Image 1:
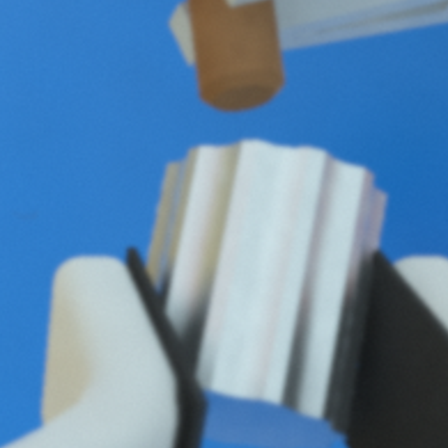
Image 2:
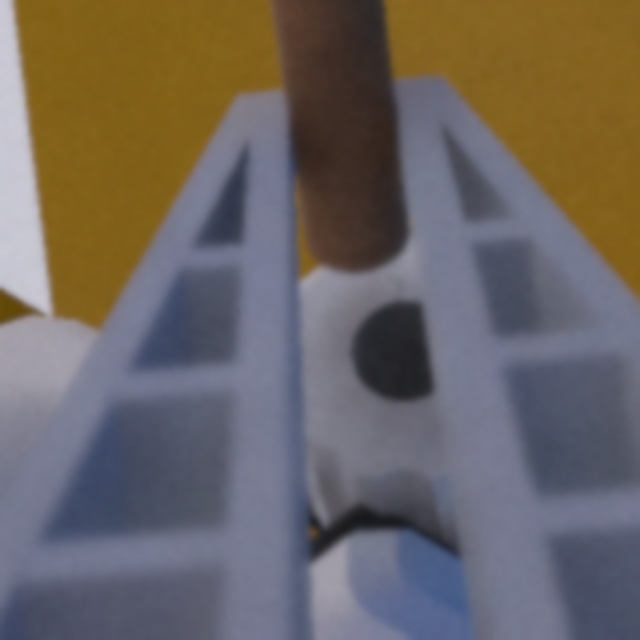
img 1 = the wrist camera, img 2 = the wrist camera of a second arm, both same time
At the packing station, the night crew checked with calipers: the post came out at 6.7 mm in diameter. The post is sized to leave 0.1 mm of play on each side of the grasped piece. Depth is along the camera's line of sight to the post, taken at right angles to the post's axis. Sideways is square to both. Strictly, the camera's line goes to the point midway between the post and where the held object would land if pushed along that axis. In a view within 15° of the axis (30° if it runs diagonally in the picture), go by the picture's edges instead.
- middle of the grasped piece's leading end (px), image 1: (272, 187)
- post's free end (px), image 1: (243, 98)
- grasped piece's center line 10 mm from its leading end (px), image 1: (250, 302)
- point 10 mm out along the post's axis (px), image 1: (258, 214)
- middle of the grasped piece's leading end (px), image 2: (405, 350)
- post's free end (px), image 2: (358, 245)
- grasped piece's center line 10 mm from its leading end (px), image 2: (419, 422)
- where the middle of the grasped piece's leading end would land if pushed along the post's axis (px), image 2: (395, 268)
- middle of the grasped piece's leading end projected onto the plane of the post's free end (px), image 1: (262, 109)
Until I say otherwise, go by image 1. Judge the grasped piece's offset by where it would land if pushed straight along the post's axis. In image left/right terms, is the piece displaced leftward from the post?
No
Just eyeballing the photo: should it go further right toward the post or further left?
It should go further left.
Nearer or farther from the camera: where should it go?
nearer
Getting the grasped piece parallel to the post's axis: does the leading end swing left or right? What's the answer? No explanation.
left
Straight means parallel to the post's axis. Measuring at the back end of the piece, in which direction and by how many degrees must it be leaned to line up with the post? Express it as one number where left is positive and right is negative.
-16°
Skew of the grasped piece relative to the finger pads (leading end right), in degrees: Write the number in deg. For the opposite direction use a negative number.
14
